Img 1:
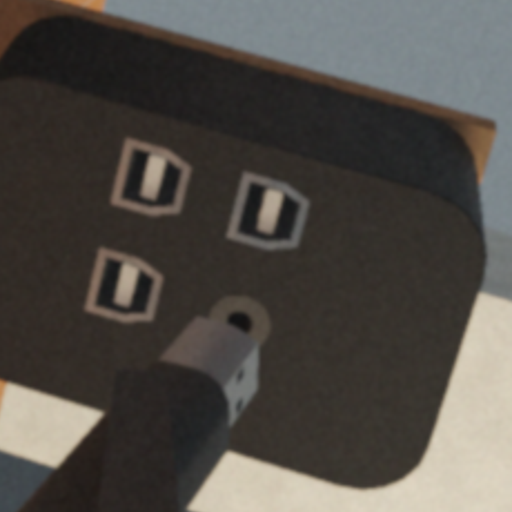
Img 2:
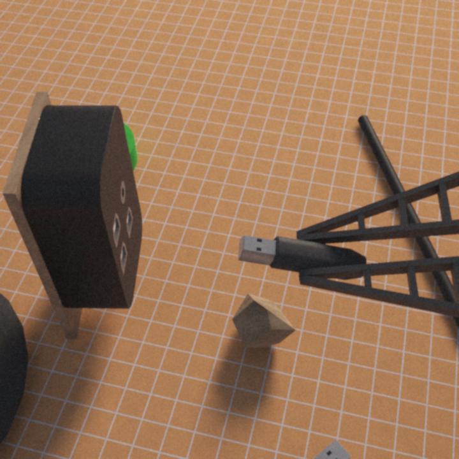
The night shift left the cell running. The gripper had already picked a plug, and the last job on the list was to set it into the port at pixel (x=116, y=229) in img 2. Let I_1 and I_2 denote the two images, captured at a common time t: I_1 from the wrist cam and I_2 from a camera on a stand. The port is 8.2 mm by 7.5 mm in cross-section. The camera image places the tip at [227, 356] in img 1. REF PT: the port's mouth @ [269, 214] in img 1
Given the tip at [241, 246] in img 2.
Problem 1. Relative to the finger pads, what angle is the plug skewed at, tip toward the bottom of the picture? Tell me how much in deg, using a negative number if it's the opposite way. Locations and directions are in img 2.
-4
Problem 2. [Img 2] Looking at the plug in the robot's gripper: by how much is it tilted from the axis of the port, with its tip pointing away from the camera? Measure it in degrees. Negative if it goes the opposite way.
-12
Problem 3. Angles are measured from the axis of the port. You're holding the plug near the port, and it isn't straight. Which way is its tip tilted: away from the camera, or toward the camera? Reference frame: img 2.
toward
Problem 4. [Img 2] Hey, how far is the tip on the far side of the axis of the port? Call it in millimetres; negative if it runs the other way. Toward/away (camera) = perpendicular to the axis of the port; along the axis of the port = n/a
-1.7
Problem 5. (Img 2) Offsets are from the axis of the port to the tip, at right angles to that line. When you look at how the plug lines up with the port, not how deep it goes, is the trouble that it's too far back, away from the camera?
No
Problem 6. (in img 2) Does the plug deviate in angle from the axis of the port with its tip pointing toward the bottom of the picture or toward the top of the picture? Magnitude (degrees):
9° up
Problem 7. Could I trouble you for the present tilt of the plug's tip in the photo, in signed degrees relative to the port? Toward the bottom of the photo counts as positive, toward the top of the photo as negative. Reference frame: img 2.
-9°
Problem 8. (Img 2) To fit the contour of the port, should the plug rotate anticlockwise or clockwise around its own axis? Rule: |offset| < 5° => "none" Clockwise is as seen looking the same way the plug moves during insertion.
Clockwise
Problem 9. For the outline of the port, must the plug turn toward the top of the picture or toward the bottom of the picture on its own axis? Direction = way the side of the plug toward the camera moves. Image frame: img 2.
Up
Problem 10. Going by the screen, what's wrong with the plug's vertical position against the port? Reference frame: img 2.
It's low
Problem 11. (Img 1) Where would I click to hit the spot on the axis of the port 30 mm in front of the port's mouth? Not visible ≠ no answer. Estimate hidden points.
[248, 331]
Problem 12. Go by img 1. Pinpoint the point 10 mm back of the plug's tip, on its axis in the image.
[191, 401]
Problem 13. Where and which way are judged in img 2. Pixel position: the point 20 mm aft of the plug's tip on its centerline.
[294, 255]
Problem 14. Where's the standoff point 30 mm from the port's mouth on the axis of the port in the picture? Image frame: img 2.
[199, 229]
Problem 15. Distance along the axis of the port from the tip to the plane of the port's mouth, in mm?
45.1 mm
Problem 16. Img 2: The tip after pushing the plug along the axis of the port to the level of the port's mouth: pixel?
[115, 244]
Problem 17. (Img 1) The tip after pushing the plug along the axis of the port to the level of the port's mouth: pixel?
[263, 175]
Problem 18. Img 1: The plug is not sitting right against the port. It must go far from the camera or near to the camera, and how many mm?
Far from the camera, by 5.7 mm.
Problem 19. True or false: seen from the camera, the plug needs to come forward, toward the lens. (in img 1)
False
